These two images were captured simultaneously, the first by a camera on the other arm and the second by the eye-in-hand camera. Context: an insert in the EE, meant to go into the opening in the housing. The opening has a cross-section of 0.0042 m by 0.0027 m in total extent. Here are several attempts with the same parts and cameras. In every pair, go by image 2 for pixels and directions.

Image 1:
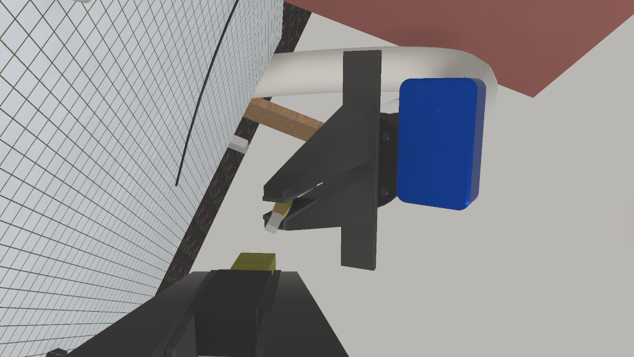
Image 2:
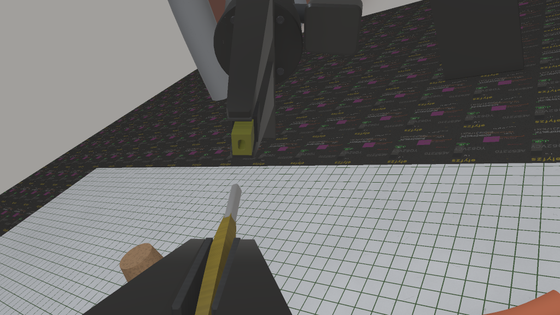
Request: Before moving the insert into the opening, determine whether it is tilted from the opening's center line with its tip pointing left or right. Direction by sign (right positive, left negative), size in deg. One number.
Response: 1
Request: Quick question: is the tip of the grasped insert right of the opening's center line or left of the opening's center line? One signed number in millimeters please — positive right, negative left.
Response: 1.5
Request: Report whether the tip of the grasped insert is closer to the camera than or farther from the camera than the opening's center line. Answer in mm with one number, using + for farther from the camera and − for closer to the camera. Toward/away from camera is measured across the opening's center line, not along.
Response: 1.1
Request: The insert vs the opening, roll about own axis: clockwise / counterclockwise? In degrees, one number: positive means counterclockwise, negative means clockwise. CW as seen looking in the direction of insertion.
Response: 23
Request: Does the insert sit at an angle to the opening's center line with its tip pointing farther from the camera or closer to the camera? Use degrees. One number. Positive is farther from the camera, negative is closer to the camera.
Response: -2
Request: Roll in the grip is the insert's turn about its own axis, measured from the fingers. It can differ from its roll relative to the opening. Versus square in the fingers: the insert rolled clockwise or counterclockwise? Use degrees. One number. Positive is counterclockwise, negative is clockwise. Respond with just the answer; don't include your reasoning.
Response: 23
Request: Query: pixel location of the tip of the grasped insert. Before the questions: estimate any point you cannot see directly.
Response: (236, 188)
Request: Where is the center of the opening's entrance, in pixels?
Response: (241, 144)
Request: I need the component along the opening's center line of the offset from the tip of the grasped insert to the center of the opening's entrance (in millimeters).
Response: 27.1 mm

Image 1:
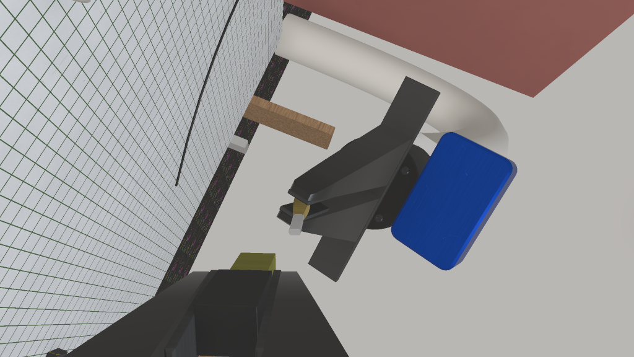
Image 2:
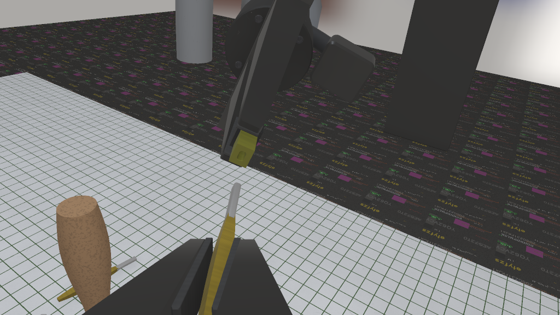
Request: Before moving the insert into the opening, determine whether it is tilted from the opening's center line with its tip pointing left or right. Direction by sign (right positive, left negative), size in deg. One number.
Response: -1
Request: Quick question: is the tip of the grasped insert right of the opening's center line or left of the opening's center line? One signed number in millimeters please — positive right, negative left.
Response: 0.9
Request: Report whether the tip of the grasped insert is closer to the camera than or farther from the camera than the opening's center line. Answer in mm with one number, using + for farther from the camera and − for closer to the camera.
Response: -5.8
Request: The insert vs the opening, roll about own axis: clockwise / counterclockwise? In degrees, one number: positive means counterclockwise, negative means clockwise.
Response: 0
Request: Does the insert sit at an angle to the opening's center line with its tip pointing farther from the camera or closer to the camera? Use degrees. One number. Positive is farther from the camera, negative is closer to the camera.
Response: -2
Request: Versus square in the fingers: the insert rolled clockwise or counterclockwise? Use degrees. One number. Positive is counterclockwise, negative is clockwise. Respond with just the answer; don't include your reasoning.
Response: -26
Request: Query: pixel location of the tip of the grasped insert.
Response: (236, 187)
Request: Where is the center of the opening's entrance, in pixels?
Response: (241, 156)
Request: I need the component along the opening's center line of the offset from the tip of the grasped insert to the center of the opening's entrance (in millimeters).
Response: 28.9 mm
